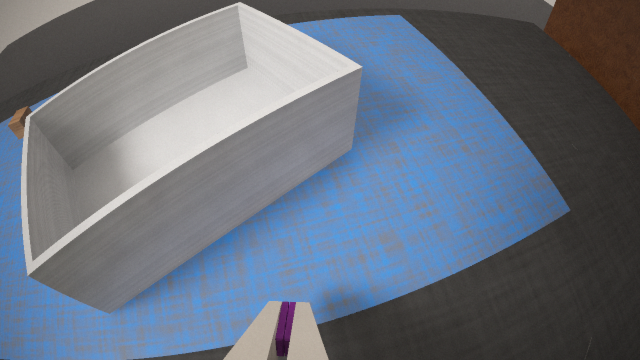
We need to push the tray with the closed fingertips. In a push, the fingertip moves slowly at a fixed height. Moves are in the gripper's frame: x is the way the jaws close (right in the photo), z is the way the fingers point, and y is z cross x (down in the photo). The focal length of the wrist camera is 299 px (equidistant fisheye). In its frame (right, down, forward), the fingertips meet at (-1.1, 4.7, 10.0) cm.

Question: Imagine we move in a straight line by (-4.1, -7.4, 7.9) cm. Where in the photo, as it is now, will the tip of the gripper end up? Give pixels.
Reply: (231, 105)

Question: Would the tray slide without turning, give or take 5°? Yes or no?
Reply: No

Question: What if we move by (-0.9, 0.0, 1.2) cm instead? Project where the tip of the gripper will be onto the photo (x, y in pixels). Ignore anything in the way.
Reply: (270, 290)

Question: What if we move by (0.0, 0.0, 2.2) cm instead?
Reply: (294, 278)

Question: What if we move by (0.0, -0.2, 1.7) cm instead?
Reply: (293, 282)

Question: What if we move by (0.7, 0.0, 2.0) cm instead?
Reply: (310, 282)

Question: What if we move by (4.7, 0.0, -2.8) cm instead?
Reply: (440, 358)

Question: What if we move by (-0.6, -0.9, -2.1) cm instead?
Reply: (262, 325)
